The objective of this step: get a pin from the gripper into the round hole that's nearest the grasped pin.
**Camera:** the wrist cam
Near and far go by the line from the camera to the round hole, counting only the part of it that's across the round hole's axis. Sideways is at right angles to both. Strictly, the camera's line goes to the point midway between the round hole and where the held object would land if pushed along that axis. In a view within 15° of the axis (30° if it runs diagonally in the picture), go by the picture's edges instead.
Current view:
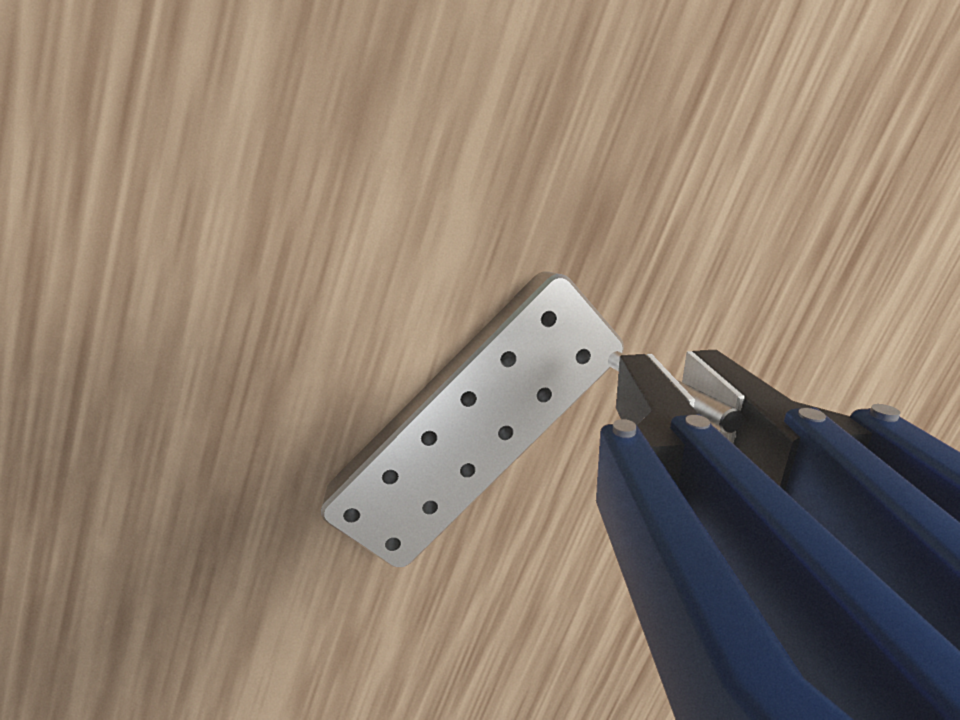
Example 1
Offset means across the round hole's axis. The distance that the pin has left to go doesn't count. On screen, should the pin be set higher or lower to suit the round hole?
lower
